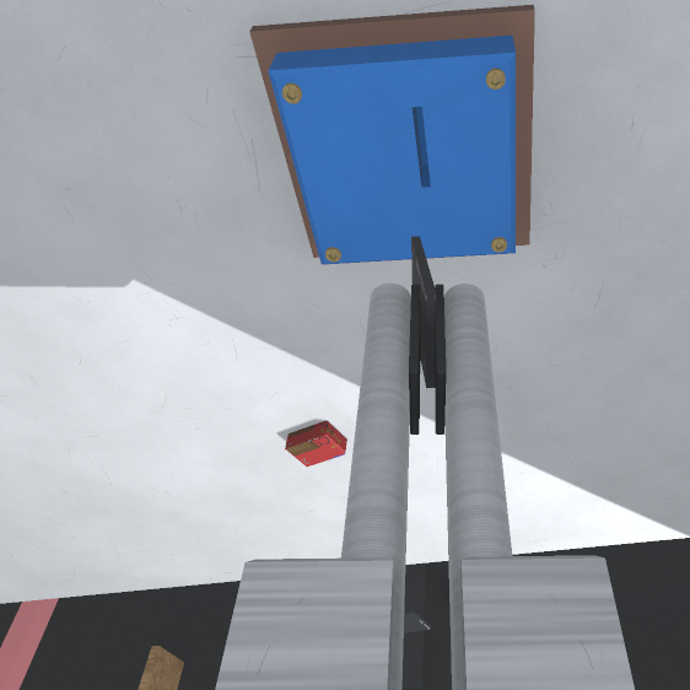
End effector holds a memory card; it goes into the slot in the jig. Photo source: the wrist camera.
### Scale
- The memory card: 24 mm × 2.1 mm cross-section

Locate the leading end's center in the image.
(416, 280)
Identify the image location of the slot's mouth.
(421, 149)
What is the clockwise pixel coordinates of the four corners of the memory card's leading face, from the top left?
(411, 236), (419, 235), (420, 321), (412, 322)
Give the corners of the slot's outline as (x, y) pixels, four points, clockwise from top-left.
(411, 107), (422, 106), (430, 186), (421, 187)
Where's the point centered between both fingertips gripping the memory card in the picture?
(427, 315)
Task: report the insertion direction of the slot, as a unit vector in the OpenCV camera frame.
[0.00, -0.73, 0.69]
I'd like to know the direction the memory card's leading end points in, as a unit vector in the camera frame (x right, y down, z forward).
[-0.15, -0.53, 0.84]
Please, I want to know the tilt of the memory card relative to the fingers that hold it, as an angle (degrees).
13
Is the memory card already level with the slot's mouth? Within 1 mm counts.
No
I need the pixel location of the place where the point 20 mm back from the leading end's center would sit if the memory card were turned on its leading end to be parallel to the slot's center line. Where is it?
(413, 334)
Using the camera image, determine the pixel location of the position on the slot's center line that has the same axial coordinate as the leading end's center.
(416, 235)
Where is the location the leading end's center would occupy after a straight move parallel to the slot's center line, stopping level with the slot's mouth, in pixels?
(421, 191)
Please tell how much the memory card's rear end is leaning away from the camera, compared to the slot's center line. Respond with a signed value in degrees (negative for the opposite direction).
-15
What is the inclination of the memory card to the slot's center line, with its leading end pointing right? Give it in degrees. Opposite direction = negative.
-7
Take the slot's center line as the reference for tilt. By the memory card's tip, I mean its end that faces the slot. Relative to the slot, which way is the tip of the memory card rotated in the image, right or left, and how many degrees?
Left, 7 degrees
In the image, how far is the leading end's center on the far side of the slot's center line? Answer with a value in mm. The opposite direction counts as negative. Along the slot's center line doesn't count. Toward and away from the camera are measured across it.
+13.8
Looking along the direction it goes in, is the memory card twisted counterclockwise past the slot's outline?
No.
